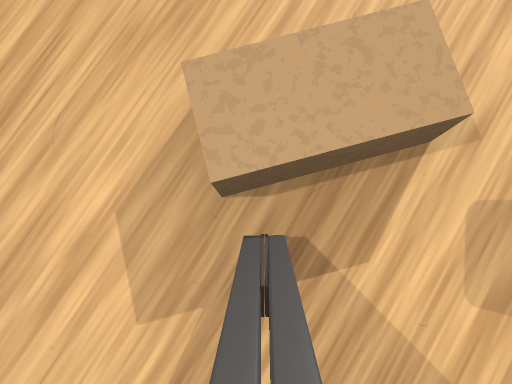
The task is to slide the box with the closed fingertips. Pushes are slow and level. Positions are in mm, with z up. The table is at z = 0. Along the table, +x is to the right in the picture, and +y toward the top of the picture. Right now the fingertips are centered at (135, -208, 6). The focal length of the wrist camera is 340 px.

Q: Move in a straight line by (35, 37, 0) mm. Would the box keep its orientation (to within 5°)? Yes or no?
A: No

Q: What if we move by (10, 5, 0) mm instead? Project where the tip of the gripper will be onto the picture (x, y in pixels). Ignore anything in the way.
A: (294, 232)

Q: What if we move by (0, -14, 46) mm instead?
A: (264, 322)

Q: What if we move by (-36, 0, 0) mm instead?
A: (156, 249)

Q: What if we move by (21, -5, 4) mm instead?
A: (331, 266)

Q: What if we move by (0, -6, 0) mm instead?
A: (264, 267)
